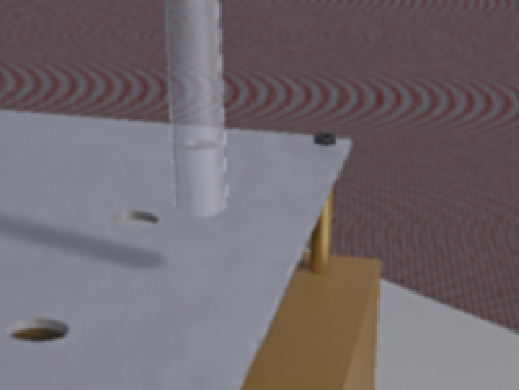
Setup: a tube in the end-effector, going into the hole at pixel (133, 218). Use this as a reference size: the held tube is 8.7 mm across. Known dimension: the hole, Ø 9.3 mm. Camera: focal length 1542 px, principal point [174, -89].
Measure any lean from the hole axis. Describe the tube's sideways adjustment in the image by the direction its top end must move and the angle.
Right, 4°

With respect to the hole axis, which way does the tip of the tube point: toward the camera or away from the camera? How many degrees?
away, 5°

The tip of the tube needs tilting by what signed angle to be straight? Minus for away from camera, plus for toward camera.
+5°

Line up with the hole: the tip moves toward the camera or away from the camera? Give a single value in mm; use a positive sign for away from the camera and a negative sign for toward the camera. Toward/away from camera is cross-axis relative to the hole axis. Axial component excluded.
+31.1
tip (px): [200, 206]
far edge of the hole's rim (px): [134, 211]
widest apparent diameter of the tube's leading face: 52 px
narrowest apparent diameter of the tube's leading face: 19 px
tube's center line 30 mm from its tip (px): [193, 31]
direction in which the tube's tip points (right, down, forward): [0.04, 0.98, 0.19]
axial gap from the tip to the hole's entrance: 12.0 mm
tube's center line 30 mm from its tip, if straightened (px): [206, 28]
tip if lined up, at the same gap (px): [135, 155]
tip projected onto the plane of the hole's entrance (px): [198, 277]
